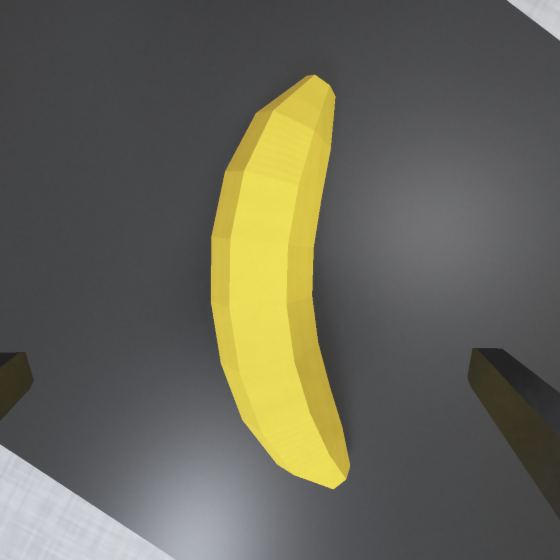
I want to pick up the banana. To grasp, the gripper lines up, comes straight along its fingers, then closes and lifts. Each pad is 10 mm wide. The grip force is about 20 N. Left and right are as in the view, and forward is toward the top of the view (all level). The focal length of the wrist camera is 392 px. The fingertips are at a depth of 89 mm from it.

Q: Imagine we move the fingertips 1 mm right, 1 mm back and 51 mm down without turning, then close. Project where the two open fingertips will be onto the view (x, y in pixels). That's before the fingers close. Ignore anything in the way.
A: [125, 324] and [404, 321]

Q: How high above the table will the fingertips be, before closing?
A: 13 mm

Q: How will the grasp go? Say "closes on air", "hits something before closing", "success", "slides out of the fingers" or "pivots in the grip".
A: success
